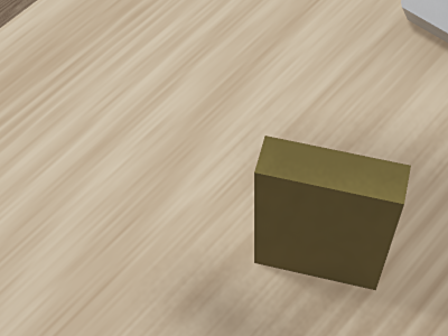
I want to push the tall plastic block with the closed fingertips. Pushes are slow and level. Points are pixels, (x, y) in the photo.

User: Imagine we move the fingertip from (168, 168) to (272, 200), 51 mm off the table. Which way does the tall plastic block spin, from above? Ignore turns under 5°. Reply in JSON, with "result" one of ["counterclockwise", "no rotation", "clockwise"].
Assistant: {"result": "no rotation"}
